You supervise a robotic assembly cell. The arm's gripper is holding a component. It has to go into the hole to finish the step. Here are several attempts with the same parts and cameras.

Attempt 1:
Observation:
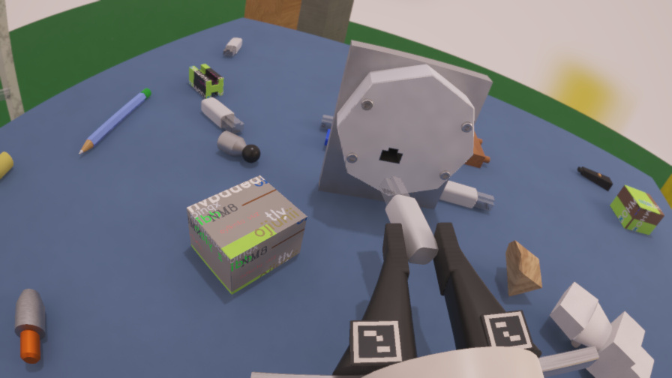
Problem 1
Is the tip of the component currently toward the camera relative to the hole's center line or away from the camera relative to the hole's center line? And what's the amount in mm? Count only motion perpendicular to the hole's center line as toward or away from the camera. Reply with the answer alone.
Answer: 1 mm away

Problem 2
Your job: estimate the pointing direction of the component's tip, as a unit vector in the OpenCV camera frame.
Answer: [-0.21, -0.67, 0.71]

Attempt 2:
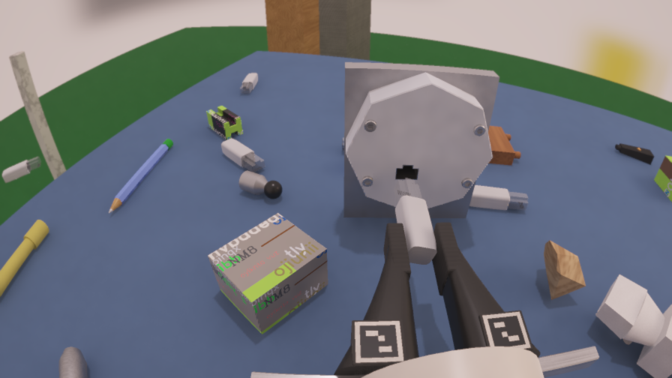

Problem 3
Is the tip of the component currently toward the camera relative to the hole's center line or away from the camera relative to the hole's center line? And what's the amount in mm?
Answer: 1 mm away

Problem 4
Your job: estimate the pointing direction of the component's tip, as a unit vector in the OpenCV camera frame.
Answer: [0.00, -0.64, 0.77]

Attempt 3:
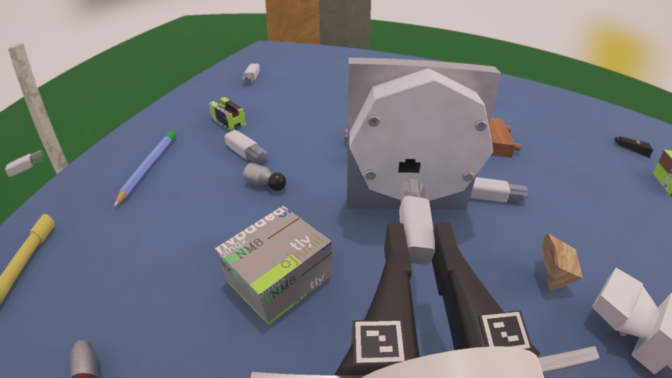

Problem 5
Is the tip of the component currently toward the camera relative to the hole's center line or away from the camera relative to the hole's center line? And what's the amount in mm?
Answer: 1 mm away

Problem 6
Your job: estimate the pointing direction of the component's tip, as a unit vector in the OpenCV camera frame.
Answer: [0.08, -0.64, 0.77]

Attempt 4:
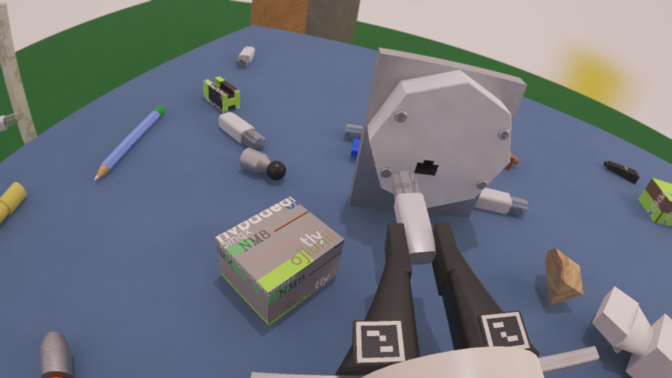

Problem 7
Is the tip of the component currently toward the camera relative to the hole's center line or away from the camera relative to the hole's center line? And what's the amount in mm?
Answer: 5 mm toward

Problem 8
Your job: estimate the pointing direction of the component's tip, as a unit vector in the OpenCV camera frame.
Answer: [-0.06, -0.76, 0.65]

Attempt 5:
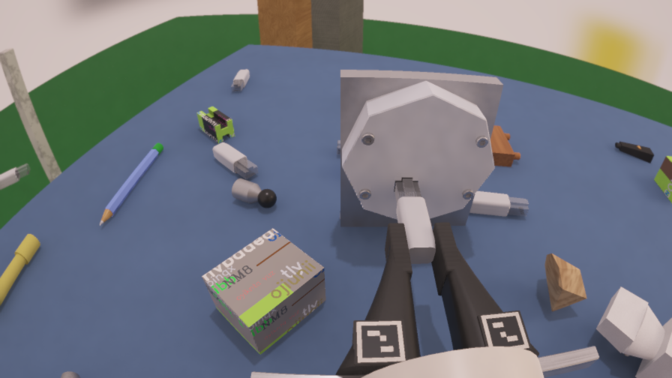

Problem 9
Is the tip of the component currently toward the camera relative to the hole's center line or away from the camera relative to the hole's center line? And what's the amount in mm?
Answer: 0 mm

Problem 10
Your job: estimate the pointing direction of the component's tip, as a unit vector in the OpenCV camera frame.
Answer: [0.00, -0.64, 0.77]

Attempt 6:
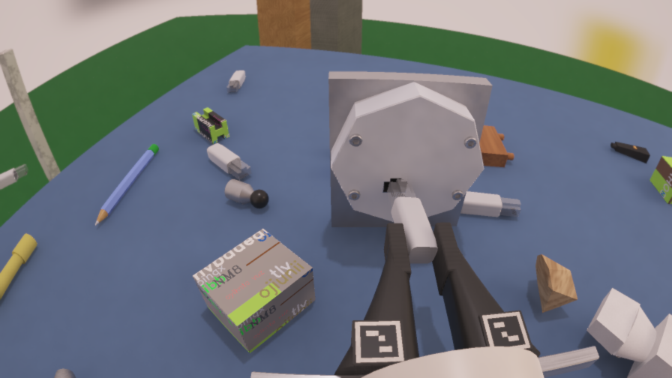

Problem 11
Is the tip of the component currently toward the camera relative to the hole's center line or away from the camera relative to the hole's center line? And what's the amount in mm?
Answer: 0 mm

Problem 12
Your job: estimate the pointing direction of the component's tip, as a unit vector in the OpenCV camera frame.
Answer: [-0.10, -0.63, 0.77]

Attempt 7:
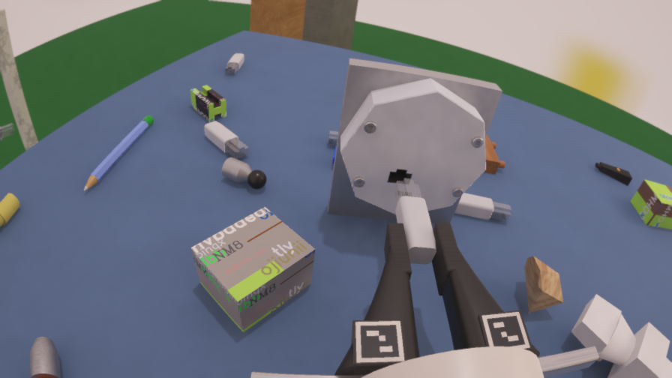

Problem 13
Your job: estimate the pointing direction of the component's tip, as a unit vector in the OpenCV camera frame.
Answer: [0.00, -0.64, 0.77]

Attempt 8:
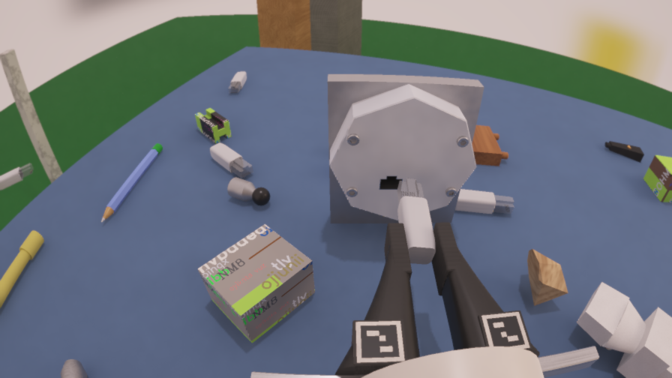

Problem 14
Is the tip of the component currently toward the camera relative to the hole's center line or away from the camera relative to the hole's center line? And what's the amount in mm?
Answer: 4 mm toward

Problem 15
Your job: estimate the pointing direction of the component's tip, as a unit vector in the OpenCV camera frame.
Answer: [0.04, -0.64, 0.77]
